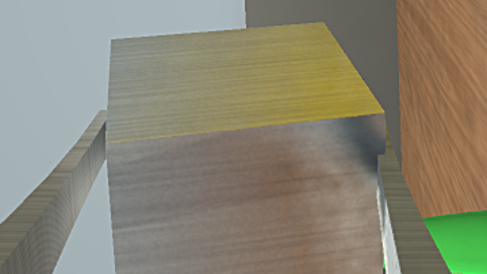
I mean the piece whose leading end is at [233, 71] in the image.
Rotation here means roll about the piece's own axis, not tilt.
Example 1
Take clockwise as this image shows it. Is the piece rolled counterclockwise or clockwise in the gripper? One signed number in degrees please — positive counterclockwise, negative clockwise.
13
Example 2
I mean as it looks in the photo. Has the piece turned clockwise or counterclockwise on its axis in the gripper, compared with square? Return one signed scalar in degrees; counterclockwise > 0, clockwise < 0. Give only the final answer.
13
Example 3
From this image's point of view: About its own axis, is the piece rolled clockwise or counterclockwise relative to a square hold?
counterclockwise
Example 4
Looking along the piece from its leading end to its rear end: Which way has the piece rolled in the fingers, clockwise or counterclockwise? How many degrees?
counterclockwise, 13°
